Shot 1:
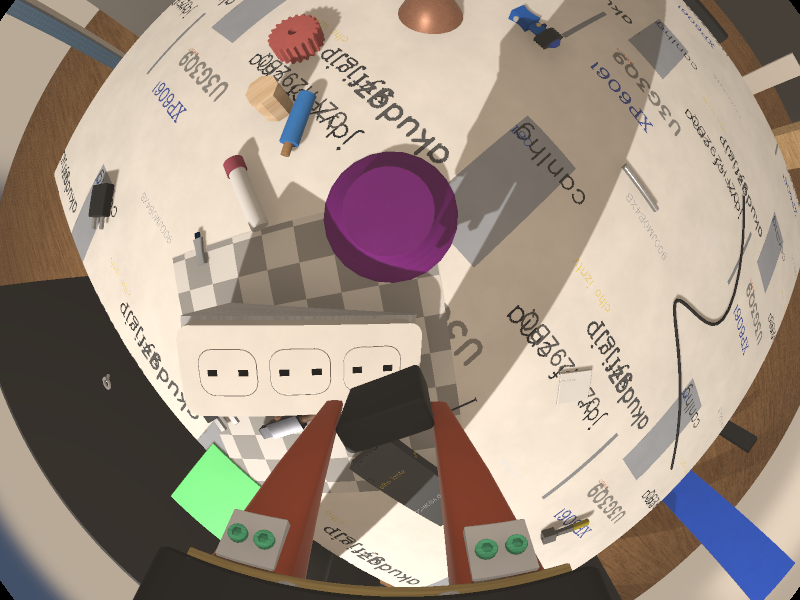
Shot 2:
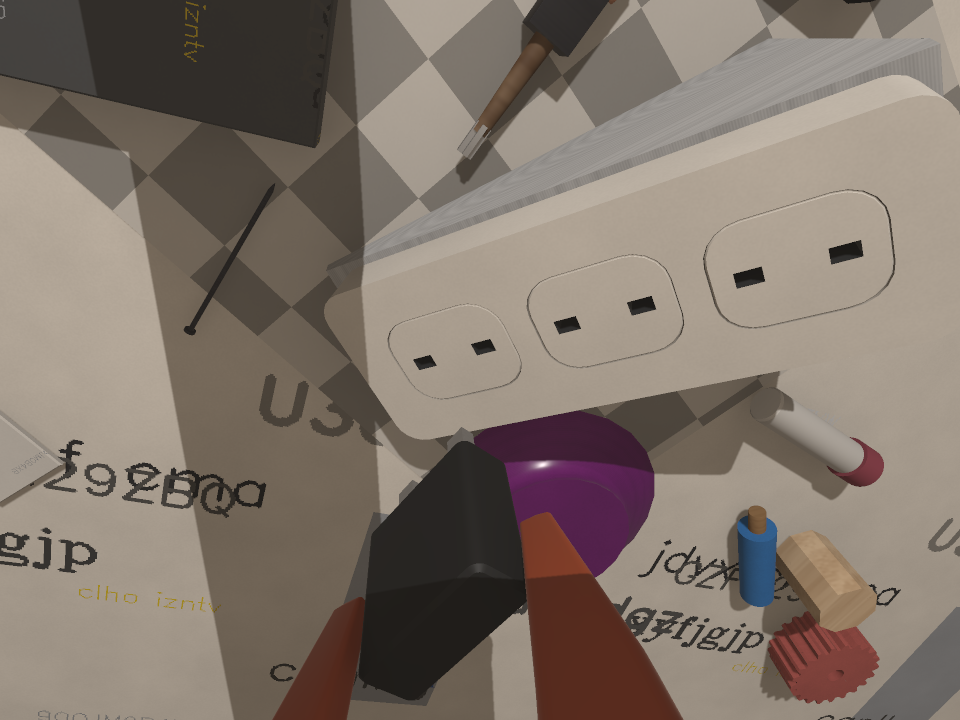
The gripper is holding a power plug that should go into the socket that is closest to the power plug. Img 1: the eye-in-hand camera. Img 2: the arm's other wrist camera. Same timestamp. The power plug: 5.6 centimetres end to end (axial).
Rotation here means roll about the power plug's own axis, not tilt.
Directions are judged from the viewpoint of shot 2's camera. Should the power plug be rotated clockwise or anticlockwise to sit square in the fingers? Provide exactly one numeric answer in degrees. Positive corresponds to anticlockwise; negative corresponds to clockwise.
-22

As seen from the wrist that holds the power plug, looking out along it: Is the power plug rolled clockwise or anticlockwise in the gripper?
anticlockwise

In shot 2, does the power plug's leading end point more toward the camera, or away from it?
away

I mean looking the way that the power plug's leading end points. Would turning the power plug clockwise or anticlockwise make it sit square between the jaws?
clockwise
